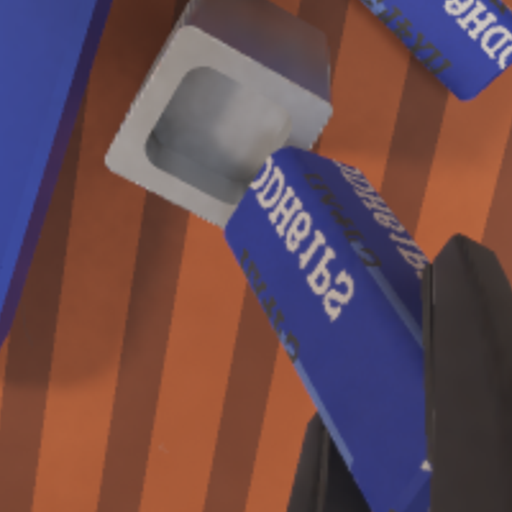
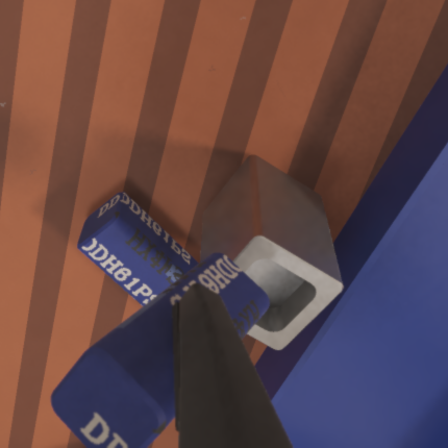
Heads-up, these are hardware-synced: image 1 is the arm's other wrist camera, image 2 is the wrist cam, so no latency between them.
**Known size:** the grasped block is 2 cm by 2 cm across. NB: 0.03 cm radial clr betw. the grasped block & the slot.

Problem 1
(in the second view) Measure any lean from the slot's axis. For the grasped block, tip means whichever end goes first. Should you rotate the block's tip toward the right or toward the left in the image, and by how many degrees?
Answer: Toward the left, 20°
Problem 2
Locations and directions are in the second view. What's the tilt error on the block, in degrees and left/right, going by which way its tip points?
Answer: 20° right
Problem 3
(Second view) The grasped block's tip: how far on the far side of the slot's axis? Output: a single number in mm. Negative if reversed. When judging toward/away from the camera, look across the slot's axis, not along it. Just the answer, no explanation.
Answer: -9.0
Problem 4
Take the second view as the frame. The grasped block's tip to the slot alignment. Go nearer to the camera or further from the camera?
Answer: further
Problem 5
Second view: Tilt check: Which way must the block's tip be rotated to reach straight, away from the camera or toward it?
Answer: The tip must be rotated 17° toward the camera.
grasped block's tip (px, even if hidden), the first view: (293,203)
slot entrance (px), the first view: (218,136)
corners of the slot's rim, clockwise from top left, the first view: (194,57), (300,117), (241,212), (136,156)
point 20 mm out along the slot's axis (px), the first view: (207,181)
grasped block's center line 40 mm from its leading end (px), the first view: (401,369)
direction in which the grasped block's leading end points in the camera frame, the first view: [-0.43, -0.50, 0.75]
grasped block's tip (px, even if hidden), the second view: (224,297)
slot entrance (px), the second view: (269,296)
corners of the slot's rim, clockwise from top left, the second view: (261,253), (322,290), (276,336), (217,302)
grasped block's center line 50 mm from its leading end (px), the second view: (131,385)
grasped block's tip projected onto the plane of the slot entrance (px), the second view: (224,271)
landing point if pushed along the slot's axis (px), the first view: (294,176)
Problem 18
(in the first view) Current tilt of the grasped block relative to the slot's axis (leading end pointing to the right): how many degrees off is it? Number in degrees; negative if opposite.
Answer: -24
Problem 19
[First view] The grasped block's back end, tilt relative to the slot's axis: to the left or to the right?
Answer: right
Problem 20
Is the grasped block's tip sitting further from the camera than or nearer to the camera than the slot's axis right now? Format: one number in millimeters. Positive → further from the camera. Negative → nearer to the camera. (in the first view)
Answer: 5.6
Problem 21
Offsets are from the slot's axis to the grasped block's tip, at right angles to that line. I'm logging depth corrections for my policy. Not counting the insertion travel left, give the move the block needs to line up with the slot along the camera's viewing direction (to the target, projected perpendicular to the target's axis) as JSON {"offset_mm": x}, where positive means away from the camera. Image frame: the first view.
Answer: {"offset_mm": -5.6}
